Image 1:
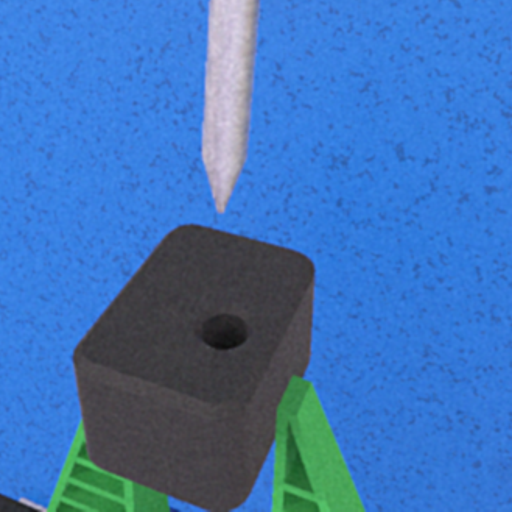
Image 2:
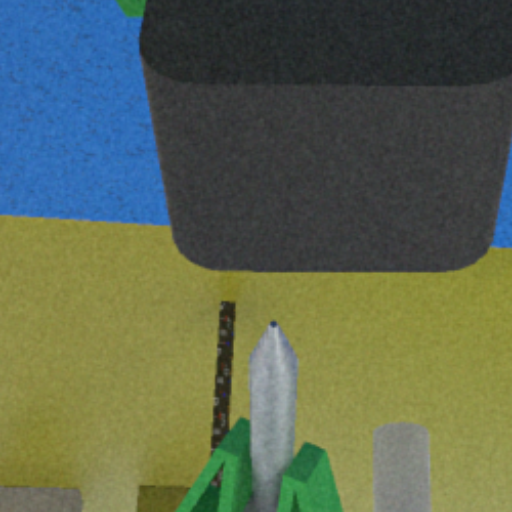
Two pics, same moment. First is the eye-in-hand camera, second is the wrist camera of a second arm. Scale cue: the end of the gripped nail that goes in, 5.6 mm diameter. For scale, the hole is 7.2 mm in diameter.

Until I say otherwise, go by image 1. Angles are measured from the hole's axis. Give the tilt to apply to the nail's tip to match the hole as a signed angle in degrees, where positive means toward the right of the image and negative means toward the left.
+4°
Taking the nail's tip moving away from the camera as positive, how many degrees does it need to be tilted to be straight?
3°
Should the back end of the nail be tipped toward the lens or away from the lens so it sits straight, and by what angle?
Toward the lens, 3°
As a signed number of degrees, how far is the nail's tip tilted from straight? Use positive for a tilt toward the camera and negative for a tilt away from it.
+3°
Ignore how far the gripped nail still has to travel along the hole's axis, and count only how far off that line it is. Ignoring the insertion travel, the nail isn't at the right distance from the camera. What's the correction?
Move it farther from the camera.
